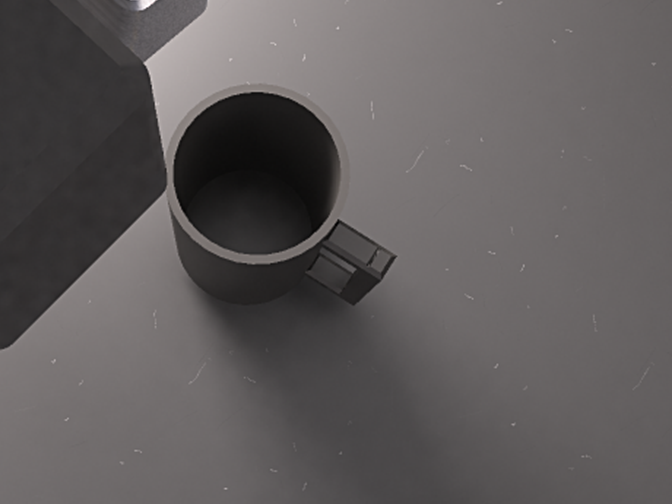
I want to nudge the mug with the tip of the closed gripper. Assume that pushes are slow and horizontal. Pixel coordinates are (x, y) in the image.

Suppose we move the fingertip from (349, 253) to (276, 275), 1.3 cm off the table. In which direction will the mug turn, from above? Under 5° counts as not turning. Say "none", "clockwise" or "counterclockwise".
clockwise
